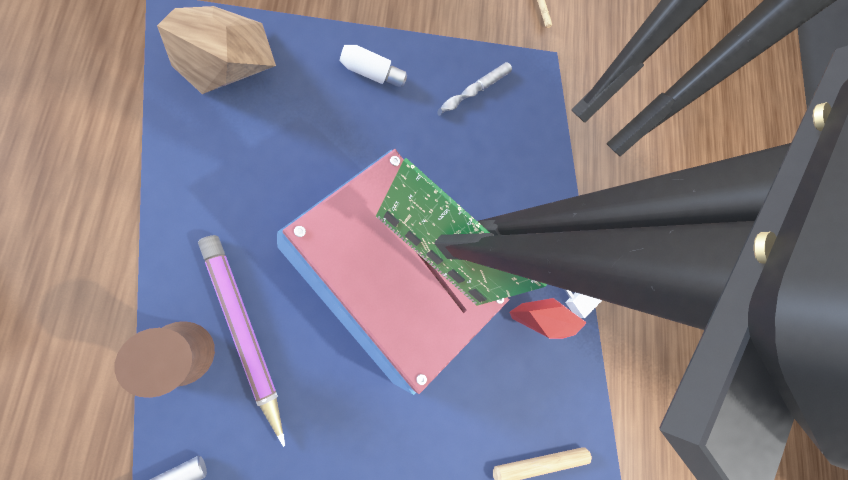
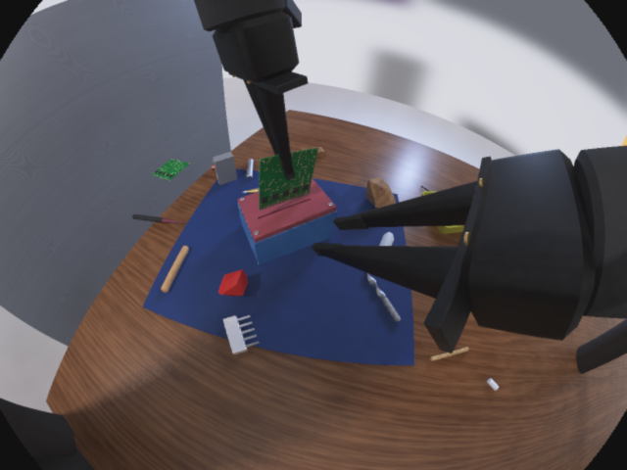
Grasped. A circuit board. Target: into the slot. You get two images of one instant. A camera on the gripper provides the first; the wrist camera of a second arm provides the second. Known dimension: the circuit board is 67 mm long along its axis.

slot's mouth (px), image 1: [426, 261]
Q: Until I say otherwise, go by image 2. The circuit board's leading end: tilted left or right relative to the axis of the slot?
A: left
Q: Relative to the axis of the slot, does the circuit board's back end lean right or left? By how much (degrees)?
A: right, 9 degrees
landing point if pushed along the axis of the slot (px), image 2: [285, 206]
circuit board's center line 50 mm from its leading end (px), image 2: [289, 166]
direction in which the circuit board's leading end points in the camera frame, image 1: [-0.26, 0.26, 0.93]
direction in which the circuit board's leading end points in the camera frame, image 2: [-0.17, 0.66, 0.73]
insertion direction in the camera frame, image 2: [-0.01, 0.61, 0.79]
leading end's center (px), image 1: [427, 260]
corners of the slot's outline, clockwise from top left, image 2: [257, 217], [309, 198], [310, 199], [258, 219]
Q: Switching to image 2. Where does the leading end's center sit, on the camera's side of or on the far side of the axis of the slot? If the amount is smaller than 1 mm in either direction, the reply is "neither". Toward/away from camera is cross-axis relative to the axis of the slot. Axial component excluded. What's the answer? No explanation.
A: far side
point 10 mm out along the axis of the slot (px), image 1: [433, 260]
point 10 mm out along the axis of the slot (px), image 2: [284, 202]
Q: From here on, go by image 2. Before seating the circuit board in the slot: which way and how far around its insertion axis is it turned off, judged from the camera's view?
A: counterclockwise 8°
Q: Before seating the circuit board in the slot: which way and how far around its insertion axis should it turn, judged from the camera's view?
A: clockwise 8°
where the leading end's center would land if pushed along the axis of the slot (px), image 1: [421, 261]
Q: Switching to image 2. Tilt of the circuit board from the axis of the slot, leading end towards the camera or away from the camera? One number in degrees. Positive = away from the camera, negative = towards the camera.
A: -3
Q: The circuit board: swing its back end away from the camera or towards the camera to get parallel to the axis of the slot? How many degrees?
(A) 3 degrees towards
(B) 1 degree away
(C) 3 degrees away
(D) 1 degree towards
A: A
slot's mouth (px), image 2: [284, 208]
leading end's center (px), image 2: [285, 201]
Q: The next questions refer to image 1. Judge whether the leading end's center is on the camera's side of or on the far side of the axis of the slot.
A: camera's side
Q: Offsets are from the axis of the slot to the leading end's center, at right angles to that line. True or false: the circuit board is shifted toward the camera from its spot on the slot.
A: True
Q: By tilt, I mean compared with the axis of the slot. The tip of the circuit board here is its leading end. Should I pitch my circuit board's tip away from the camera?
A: No.
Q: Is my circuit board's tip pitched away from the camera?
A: Yes.
